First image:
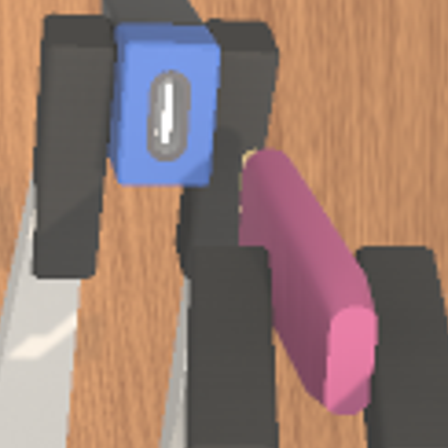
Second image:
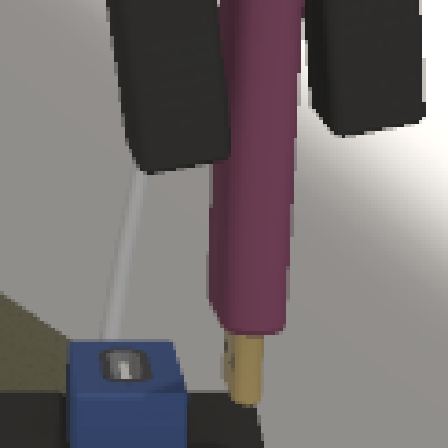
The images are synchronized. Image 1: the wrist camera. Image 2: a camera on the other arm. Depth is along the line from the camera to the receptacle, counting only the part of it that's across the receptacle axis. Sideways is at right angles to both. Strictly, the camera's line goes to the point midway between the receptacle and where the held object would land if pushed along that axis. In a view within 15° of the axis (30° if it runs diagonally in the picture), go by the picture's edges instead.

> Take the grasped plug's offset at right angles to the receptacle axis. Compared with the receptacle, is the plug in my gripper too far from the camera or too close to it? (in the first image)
It's too far from the camera.

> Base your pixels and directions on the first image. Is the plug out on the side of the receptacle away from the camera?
Yes

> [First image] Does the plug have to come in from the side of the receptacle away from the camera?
Yes

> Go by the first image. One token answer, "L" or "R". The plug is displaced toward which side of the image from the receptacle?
R

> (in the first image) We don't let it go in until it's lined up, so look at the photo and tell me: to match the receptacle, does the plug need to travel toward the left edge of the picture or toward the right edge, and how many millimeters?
Toward the left edge, 4.6 mm

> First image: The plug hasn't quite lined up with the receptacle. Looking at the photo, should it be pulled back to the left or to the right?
It should be pulled back to the left.
